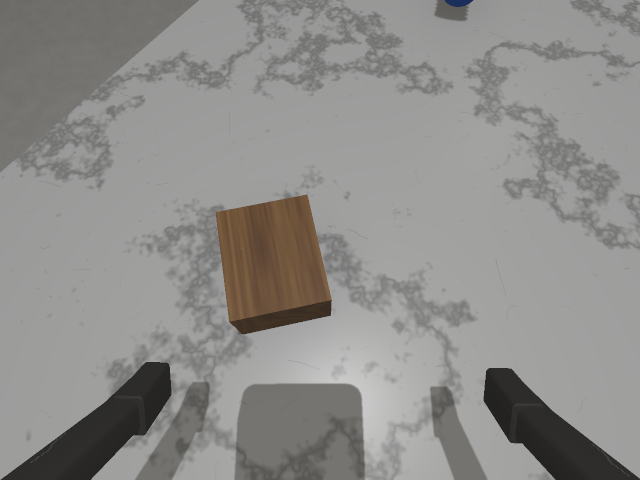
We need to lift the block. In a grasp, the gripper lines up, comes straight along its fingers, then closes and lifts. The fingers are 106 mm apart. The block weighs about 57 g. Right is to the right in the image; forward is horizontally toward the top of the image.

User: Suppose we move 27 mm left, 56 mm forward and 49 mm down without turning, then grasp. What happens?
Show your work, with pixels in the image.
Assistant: Open fingertips: [169, 271] and [377, 274]
Their height above the table: 25 mm
Way in: clear.
The fingers overlap it by 13 mm from their tips.
Width at the pads: 52 mm
Once gripped, the pads press on it about 10° from head-on.
Weight: about 57 g
Center of mass: [274, 265]
The pads can hold that.
Answer: It's held firmly, and lifts cleanly.

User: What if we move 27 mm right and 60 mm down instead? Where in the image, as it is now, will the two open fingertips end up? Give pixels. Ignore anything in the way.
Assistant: [271, 388] and [494, 393]

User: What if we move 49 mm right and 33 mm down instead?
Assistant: [316, 385] and [575, 389]

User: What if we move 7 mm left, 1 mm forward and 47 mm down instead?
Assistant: [191, 385] and [429, 390]

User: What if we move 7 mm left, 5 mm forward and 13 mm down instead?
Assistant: [166, 367] and [449, 372]

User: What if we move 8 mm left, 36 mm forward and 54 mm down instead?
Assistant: [203, 312] and [416, 315]

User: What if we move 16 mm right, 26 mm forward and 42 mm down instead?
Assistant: [245, 327] and [475, 330]

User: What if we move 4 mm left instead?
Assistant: [159, 379] and [472, 384]
